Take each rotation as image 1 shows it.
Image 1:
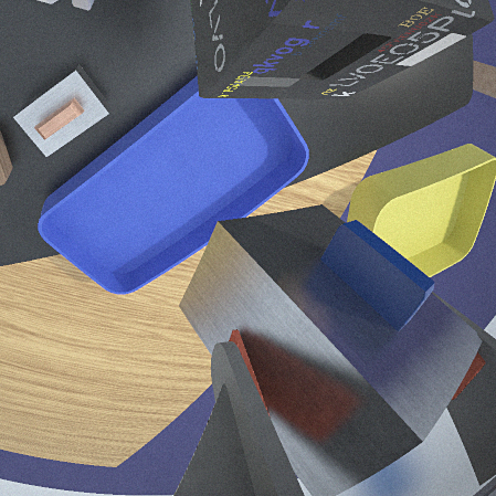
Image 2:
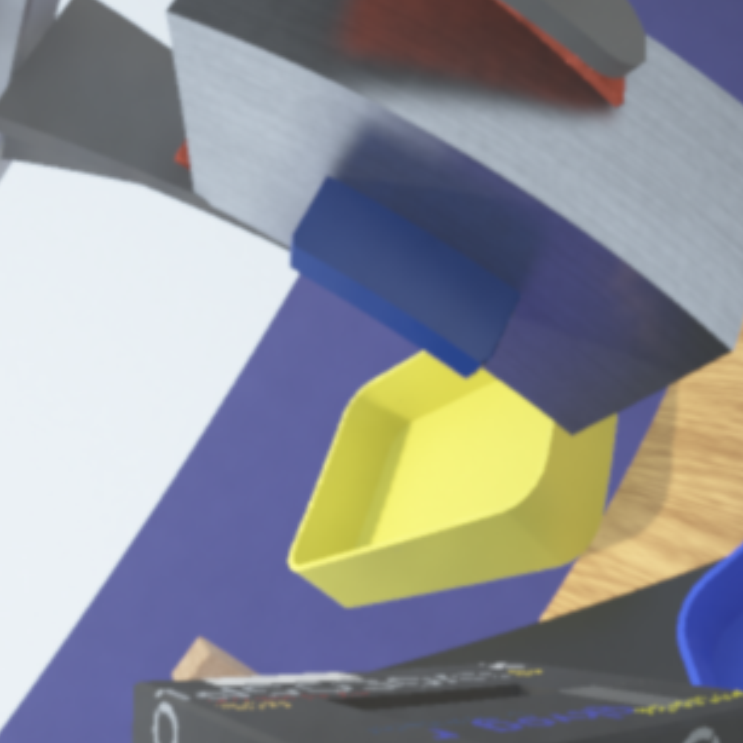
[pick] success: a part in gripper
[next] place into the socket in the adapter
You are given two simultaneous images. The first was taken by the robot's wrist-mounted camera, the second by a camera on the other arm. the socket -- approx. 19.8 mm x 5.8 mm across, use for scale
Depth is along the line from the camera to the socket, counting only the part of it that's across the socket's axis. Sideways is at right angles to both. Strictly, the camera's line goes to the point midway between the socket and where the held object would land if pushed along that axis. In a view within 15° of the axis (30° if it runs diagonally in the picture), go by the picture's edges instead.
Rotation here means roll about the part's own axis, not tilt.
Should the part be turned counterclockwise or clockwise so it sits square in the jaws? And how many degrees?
20° clockwise

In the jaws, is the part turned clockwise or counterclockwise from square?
Counterclockwise
